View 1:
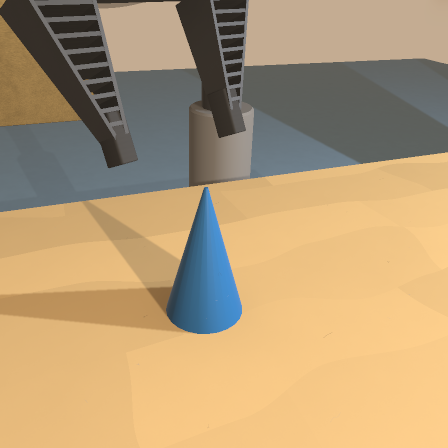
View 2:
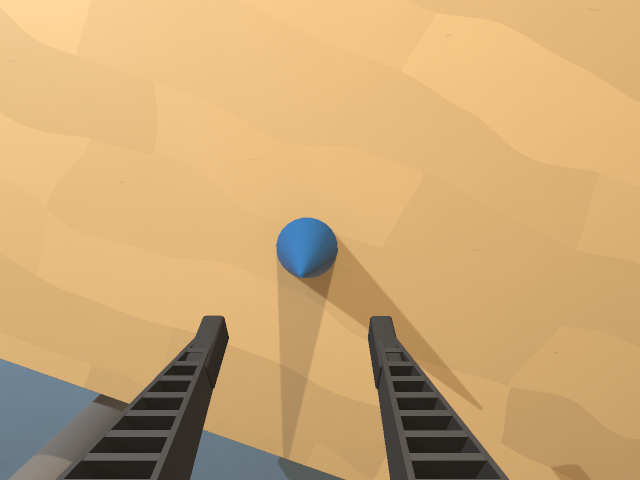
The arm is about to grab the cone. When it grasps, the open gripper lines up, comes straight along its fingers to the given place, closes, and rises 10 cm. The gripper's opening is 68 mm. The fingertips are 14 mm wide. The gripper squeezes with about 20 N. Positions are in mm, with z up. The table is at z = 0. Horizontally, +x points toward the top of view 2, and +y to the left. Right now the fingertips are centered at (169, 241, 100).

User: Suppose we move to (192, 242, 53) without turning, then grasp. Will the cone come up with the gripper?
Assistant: Yes.

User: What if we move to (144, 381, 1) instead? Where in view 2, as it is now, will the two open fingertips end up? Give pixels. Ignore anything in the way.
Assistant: (87, 304) and (172, 304)

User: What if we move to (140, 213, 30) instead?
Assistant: (295, 324) and (390, 324)

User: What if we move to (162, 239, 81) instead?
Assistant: (240, 324) and (365, 324)

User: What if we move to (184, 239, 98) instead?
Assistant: (230, 295) and (372, 295)
